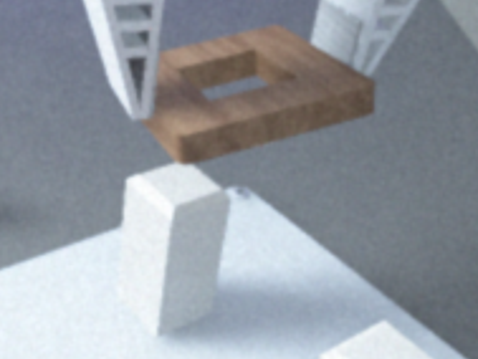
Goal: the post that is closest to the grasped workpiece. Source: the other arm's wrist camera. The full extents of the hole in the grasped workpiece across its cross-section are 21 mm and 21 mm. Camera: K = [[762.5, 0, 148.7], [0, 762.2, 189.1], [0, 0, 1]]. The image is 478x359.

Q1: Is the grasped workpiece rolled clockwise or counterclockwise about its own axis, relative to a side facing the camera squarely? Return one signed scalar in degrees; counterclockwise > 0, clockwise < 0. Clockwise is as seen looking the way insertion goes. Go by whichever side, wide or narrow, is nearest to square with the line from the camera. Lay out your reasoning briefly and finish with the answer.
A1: Across its lower end, its midline runs from (143, 125) to (323, 78)
Square to the camera, that would run from (139, 108) to (336, 93)
So it's rolled about 23° counterclockwise
Final answer: 23

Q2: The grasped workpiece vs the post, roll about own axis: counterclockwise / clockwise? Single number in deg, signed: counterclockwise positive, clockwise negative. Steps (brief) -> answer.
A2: Across its lower end, its midline runs from (143, 125) to (323, 78)
Matched to the post, that would run from (156, 135) to (307, 70)
So it's rolled about 16° clockwise
Final answer: -16

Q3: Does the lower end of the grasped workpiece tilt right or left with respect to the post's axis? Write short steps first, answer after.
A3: Lower end at (236, 101)
10 mm back along its center line: (233, 61)
If it were straight, that would be at (242, 62)
The difference has a component of 9.3 px left
At about 4.43 px/mm, that's 9.3 / 4.43 = 2.1 mm
Its tail end leans asin(2.1 / 10) = 12° that way, so its lower end points right
Final answer: right

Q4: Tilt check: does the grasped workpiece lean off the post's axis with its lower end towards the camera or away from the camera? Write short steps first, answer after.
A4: If it were straight, the grasped workpiece would be seen about 62° from end-on
It's seen about 65° from end-on
Its tail end leans 65 - 62 = 3° away from the camera, so its lower end points towards the camera
Final answer: towards

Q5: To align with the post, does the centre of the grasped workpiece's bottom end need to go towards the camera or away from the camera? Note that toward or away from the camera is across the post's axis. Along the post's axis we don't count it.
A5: towards

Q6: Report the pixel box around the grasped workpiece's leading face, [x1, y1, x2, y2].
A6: [114, 49, 378, 168]

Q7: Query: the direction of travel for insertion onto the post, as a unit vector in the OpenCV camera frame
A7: [-0.08, 0.82, 0.57]

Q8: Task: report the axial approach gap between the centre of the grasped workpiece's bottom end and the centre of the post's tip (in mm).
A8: 21.4 mm

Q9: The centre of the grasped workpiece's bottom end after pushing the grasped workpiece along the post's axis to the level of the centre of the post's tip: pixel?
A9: (223, 176)
